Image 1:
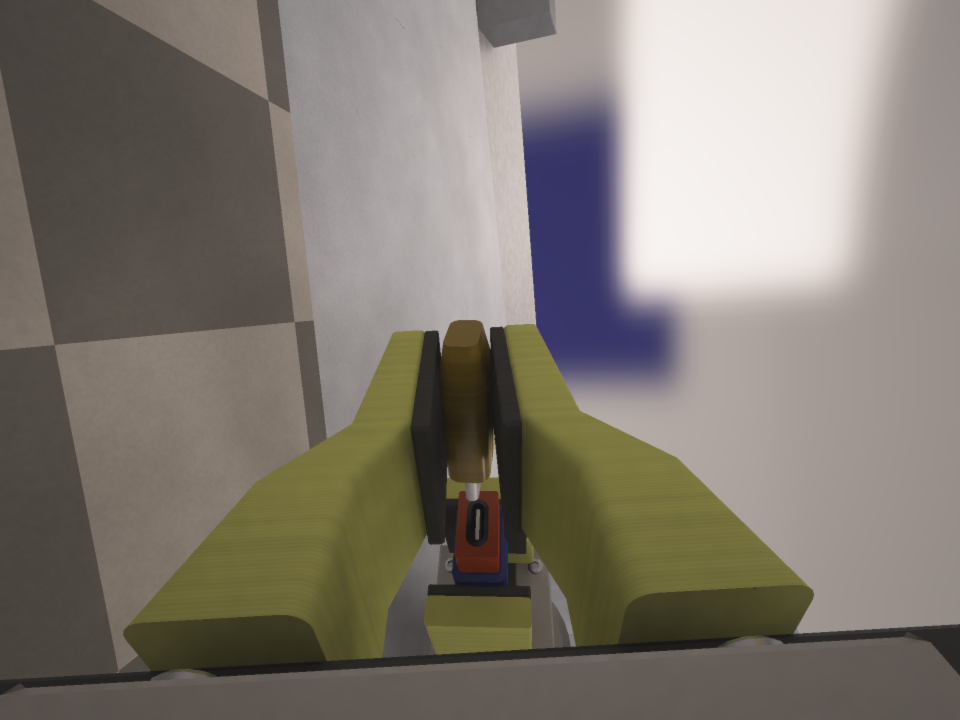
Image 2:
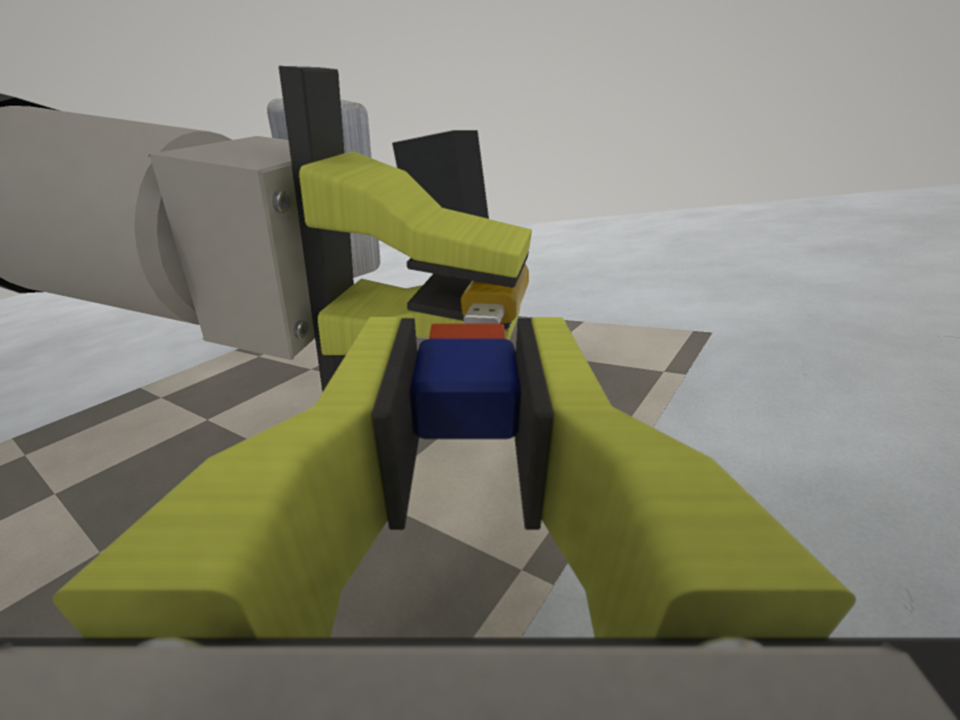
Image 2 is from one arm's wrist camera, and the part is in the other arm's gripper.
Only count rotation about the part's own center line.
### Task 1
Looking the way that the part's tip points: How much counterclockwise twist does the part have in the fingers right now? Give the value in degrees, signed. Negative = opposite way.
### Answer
-9
